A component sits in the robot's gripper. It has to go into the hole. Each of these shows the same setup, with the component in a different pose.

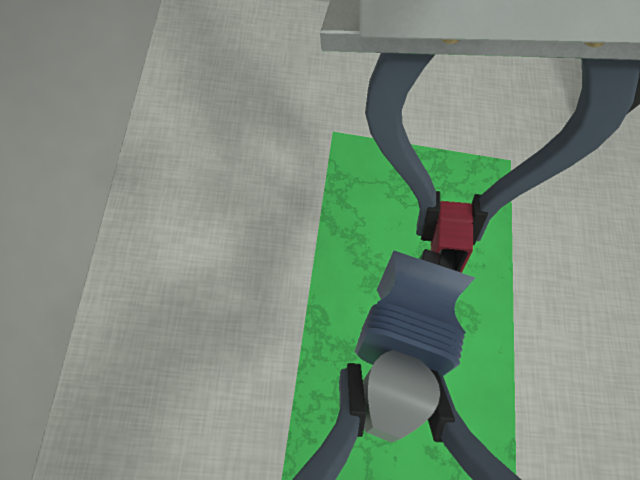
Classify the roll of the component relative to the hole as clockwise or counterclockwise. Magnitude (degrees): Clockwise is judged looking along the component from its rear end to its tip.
8.1° clockwise
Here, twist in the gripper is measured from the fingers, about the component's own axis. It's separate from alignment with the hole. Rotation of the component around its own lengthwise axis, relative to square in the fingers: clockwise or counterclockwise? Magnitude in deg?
0.8° clockwise
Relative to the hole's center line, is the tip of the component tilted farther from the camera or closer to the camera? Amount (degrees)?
6.2° farther
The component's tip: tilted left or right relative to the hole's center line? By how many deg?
9.1° right
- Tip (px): (426, 262)
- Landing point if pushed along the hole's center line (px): (426, 259)

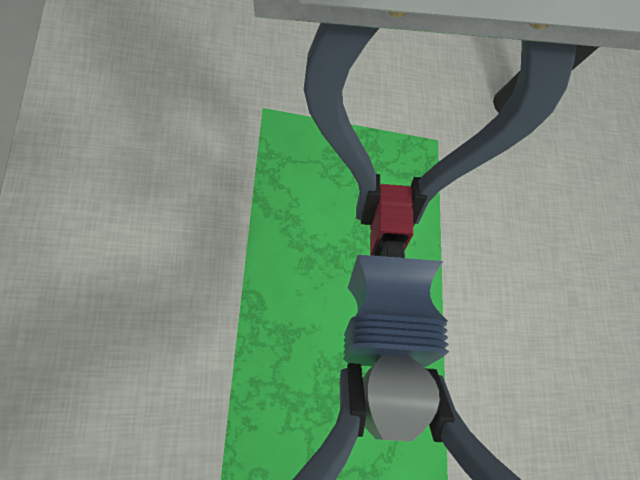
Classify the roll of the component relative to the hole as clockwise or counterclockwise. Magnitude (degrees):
0.0°
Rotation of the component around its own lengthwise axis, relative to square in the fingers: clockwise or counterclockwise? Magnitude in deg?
0.0°
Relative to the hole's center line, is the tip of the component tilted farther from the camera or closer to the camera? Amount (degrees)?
0.0°
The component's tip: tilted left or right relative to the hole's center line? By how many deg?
0.0°
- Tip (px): (390, 250)
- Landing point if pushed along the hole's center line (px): (390, 246)

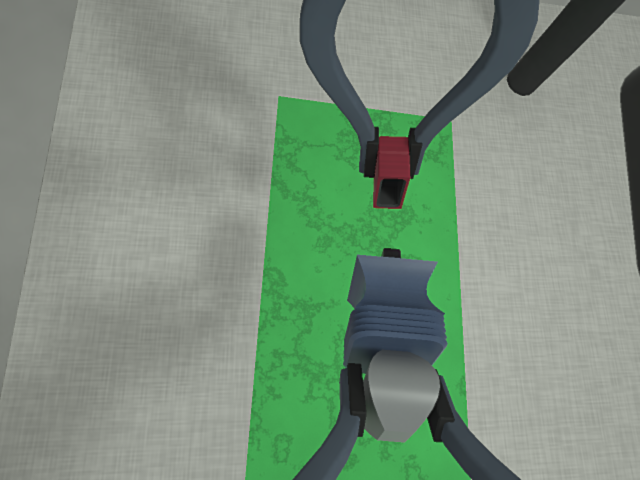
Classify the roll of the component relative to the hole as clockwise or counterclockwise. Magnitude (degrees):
4.1° clockwise
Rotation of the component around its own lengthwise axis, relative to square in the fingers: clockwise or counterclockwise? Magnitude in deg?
0.1° clockwise
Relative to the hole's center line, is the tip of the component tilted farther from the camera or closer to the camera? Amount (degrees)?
11.3° farther
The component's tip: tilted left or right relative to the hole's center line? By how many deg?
1.5° left
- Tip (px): (387, 261)
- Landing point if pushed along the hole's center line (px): (387, 203)

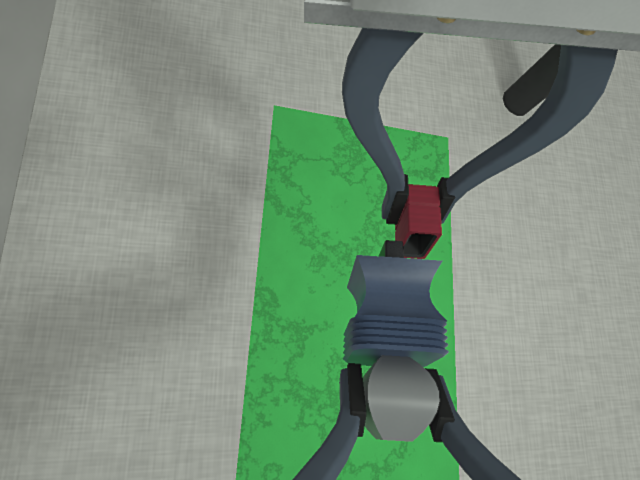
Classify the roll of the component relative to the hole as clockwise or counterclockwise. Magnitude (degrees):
0.0°
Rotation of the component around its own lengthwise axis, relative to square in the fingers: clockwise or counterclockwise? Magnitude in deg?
0.0°
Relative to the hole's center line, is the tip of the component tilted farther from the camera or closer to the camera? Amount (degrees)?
0.1° closer
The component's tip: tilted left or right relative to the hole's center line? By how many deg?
0.5° left
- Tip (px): (389, 250)
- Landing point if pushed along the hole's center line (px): (389, 242)

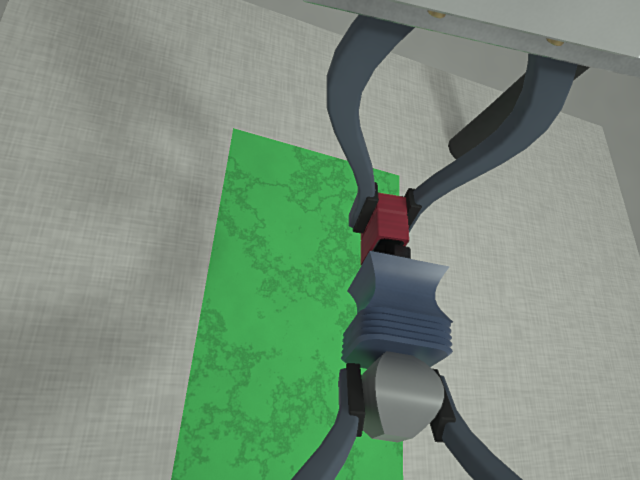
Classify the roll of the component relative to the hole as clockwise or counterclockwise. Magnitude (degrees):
0.6° counterclockwise
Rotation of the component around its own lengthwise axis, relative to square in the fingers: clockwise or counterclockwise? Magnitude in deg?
7.6° clockwise
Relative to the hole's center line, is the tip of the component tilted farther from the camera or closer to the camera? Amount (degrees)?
1.2° farther
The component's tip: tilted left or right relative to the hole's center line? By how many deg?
3.8° right
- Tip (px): (394, 256)
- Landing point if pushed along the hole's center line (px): (394, 255)

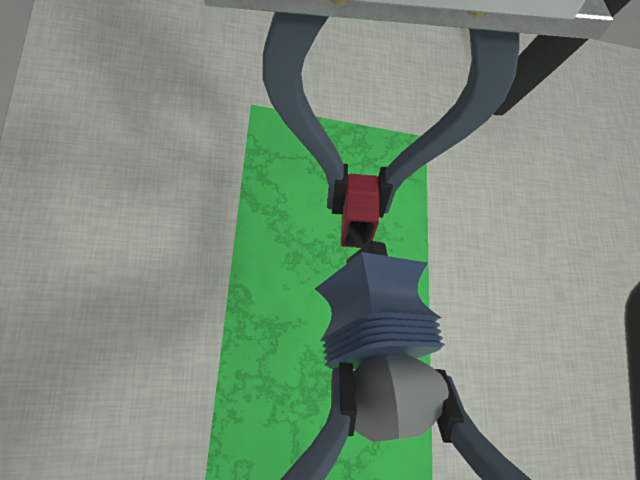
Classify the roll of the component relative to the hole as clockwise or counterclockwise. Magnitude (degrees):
26.4° clockwise
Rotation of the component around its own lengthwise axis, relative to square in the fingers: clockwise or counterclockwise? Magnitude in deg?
26.2° clockwise
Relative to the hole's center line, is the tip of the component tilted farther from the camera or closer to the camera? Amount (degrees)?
0.4° farther
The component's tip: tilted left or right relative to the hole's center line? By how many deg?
9.5° left
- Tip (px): (364, 251)
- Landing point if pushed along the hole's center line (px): (365, 234)

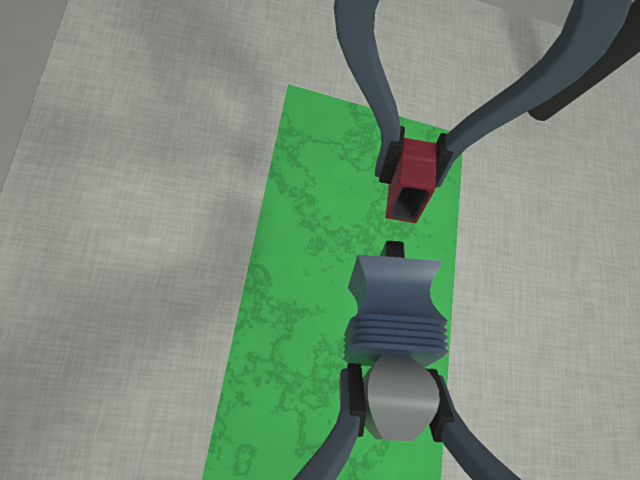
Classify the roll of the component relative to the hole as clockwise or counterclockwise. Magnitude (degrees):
0.9° counterclockwise
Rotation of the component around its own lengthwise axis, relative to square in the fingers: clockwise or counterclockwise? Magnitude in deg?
0.0°
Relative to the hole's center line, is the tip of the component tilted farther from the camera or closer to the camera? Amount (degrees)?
1.2° closer
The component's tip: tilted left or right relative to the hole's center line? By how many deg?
5.7° left
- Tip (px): (390, 250)
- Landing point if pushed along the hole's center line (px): (393, 224)

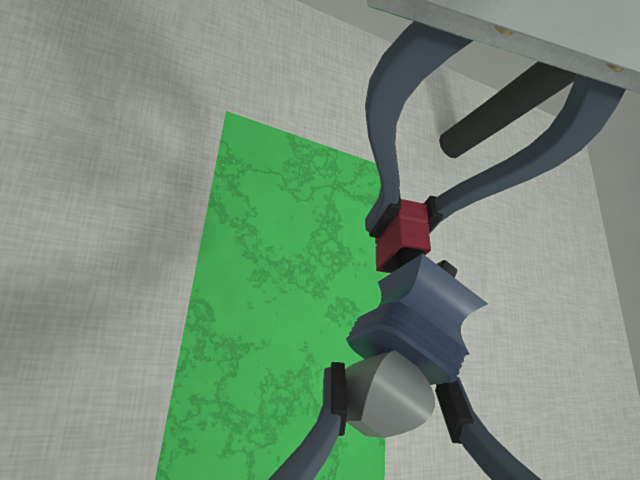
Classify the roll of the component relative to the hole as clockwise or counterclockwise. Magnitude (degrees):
5.8° clockwise
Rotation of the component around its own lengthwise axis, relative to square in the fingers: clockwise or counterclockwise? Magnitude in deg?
19.6° clockwise
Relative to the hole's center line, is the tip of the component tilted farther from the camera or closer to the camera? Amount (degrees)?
12.2° farther
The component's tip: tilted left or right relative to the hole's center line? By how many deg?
25.1° right
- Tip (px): (437, 271)
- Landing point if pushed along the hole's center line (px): (437, 266)
